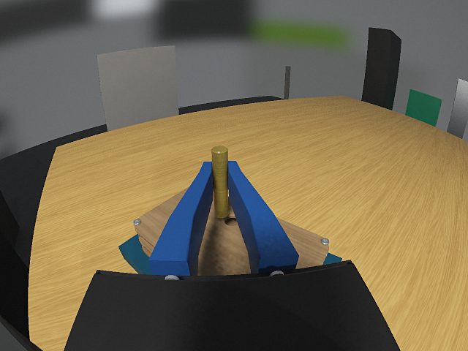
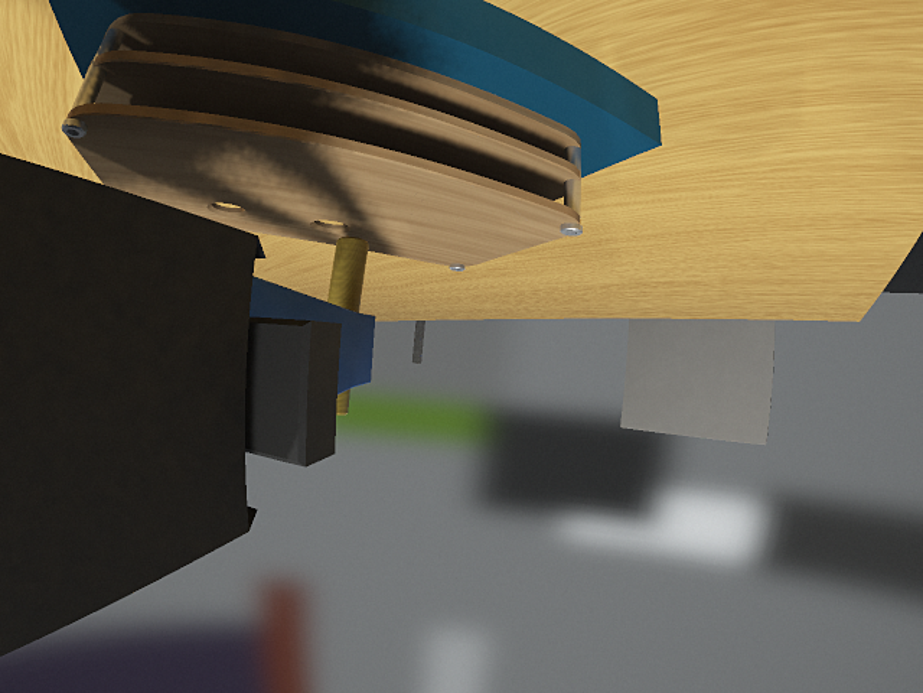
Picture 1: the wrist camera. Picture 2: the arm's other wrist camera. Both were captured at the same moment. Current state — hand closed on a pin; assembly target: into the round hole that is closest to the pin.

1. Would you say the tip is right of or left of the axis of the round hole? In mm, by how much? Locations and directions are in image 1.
8 mm left

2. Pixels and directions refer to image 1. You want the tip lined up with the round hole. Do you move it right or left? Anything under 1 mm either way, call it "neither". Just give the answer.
right

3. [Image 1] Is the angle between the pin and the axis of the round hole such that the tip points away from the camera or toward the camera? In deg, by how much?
2° away
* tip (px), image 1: [221, 214]
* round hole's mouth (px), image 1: [232, 219]
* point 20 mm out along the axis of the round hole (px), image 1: [232, 199]
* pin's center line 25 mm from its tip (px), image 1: [220, 188]
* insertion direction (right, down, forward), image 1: [0.00, 0.86, 0.50]
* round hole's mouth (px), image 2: [330, 226]
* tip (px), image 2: [353, 240]
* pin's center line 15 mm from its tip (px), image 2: [346, 285]
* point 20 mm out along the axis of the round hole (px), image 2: [321, 285]
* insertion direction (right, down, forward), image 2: [0.09, -0.99, 0.05]
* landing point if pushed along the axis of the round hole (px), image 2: [355, 228]
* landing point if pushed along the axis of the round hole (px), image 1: [221, 218]
